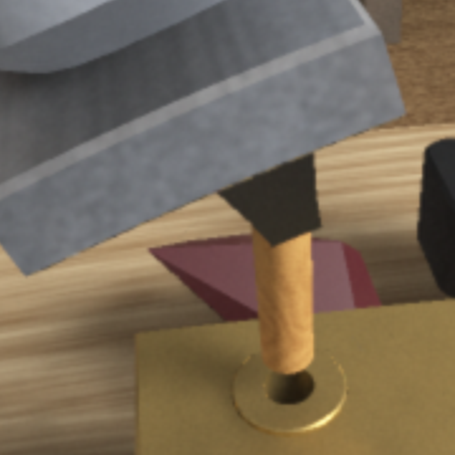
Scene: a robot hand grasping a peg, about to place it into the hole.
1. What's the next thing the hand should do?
It's lined up and straight, so push it straight in.
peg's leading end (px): (287, 354)
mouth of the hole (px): (289, 385)
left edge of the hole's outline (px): (263, 386)
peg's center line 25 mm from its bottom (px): (282, 246)
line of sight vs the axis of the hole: 41 degrees
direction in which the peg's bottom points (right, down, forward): [0.01, 0.64, 0.77]
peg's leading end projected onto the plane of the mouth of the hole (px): (288, 385)
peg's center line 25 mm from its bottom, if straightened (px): (282, 246)
